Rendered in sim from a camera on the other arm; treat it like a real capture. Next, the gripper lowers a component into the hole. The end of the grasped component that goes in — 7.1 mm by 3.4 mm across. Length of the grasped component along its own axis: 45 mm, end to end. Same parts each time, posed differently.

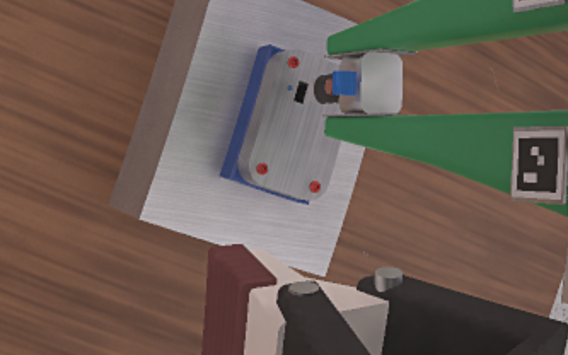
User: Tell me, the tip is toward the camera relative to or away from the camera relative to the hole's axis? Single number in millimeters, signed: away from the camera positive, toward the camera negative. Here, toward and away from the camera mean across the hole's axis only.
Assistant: 0.1
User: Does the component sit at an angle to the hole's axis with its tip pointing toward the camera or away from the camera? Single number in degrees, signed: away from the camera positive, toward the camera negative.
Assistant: 0
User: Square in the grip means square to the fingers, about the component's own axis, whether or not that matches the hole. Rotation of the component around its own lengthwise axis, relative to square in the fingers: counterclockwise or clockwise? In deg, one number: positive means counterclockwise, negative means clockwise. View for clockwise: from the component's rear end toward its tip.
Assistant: 0
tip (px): (312, 90)
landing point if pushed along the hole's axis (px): (301, 91)

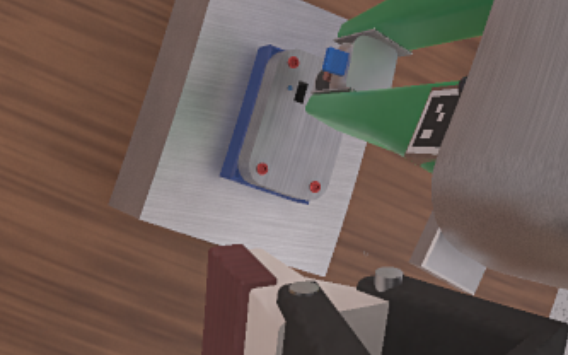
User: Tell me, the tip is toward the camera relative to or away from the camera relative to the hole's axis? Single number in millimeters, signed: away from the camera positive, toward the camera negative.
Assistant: 2.8
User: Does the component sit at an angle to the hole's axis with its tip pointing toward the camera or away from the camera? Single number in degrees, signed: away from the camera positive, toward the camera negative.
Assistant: 6
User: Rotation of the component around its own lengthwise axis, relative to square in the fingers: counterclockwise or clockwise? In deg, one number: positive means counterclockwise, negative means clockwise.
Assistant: 10
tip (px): (317, 85)
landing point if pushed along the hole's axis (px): (307, 86)

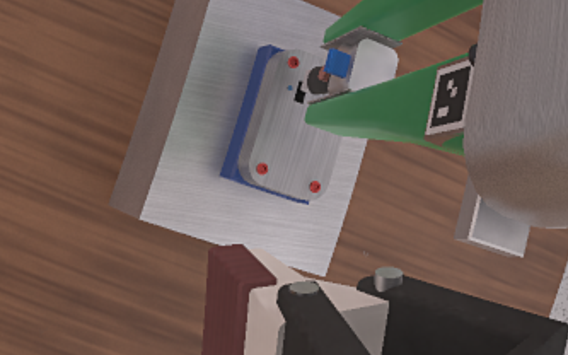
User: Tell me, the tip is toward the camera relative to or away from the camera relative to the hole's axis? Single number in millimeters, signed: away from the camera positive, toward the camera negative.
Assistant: -0.9
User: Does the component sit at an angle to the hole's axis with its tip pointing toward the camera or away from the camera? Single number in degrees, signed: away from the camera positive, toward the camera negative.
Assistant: 0
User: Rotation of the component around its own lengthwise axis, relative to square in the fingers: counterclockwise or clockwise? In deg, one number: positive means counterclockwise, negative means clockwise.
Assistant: 1
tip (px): (306, 82)
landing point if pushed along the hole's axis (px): (298, 83)

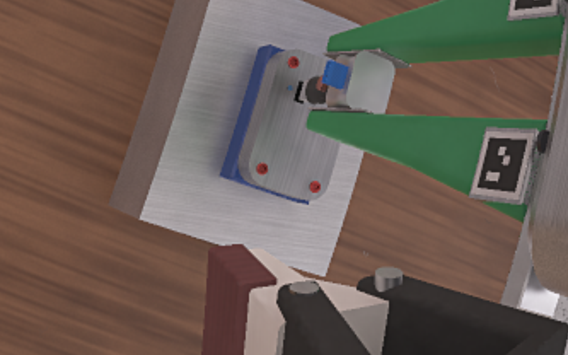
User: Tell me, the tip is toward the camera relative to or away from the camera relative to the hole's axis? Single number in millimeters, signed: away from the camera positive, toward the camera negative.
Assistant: 0.0
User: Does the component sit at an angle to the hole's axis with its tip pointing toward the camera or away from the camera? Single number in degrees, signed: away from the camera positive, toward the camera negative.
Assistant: 0
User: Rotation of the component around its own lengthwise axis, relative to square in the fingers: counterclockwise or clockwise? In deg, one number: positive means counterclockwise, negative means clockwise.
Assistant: 0
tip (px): (305, 91)
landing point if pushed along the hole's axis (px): (301, 91)

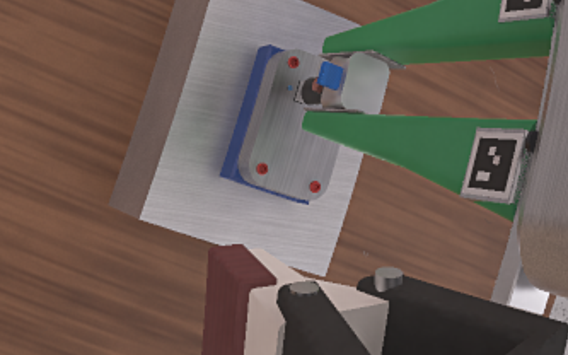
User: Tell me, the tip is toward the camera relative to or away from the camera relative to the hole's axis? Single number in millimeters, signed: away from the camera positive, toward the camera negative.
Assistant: 0.0
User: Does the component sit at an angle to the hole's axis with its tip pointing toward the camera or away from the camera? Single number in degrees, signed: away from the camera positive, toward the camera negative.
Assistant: 0
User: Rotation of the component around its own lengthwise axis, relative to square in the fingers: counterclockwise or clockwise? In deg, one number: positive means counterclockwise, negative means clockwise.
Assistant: 0
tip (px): (301, 92)
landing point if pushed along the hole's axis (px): (301, 92)

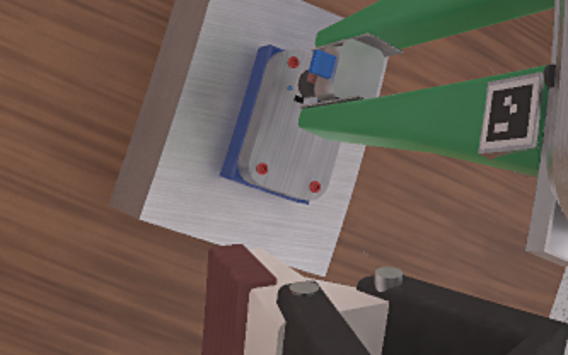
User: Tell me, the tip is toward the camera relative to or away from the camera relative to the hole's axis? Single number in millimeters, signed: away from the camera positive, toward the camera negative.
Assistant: -3.8
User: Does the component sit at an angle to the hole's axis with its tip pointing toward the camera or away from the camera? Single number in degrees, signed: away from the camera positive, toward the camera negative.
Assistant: 3
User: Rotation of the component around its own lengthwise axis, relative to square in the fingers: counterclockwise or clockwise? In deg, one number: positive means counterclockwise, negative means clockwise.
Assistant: 0
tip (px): (299, 85)
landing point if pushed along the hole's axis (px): (291, 86)

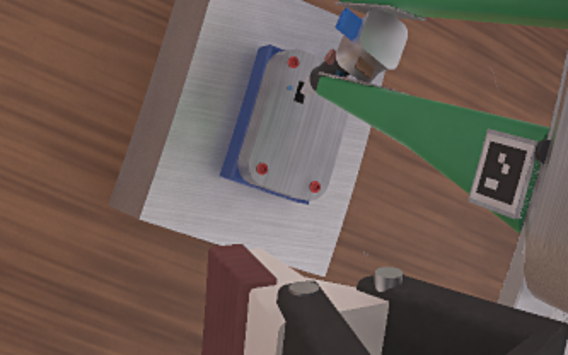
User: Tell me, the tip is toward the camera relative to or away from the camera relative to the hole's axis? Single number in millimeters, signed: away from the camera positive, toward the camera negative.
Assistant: -3.5
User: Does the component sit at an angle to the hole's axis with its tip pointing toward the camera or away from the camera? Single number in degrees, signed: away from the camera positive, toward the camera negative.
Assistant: -8
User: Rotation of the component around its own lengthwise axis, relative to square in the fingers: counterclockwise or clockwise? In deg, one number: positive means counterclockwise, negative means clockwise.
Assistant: -24
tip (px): (307, 87)
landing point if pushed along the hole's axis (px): (292, 89)

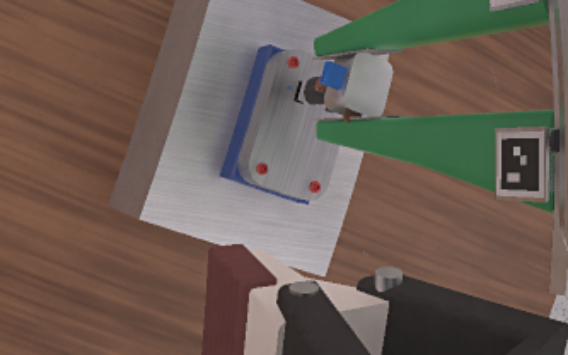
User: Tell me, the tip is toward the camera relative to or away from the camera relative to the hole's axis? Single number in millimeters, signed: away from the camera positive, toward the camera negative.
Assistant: 0.0
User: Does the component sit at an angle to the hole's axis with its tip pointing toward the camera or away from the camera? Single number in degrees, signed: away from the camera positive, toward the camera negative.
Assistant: 0
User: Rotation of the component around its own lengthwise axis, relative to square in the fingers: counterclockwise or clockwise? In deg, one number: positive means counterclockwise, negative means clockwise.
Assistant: -19
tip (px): (303, 92)
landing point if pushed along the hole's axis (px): (301, 92)
